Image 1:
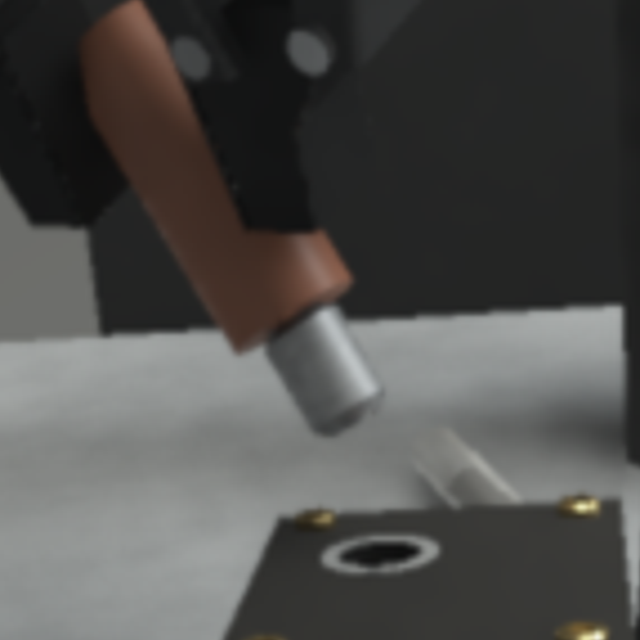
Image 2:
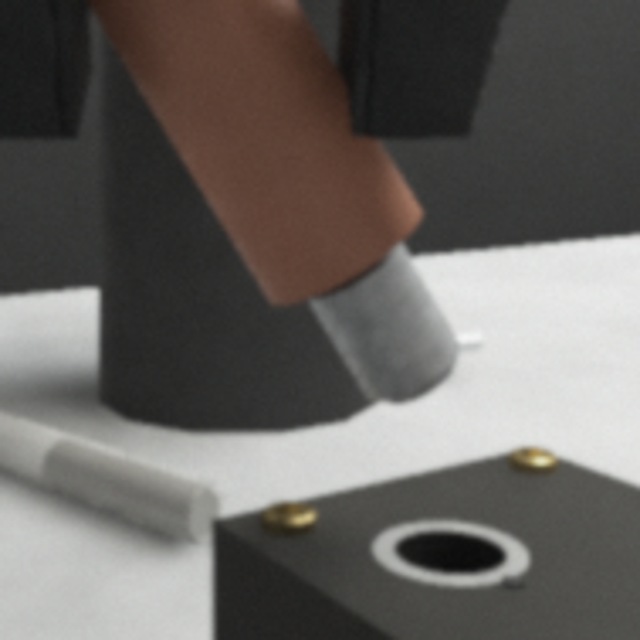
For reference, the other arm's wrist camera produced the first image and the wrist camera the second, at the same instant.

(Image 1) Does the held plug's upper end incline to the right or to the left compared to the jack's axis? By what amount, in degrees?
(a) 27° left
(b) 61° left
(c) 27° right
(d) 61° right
a
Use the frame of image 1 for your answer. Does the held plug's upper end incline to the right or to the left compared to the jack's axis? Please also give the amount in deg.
27° left
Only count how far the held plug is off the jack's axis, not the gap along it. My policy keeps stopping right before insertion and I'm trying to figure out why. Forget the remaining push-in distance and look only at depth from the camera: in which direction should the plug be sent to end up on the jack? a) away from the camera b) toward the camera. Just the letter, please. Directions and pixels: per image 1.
b
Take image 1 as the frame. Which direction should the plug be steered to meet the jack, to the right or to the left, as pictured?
It should be steered to the right.
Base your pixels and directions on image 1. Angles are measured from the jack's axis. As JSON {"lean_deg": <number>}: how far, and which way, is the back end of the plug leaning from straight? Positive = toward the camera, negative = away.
{"lean_deg": -17}
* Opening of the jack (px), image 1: (380, 554)
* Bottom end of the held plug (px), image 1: (356, 422)
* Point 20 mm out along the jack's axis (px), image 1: (367, 387)
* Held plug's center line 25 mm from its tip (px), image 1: (244, 235)
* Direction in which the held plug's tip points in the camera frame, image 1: [0.52, 0.84, 0.11]
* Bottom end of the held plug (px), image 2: (421, 381)
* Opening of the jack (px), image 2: (450, 552)
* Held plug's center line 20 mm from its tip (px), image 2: (311, 199)
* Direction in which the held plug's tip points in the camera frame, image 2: [0.52, 0.85, 0.09]
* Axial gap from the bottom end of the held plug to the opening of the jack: 16 mm
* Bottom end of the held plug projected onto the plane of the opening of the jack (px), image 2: (421, 548)
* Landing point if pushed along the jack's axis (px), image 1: (366, 549)
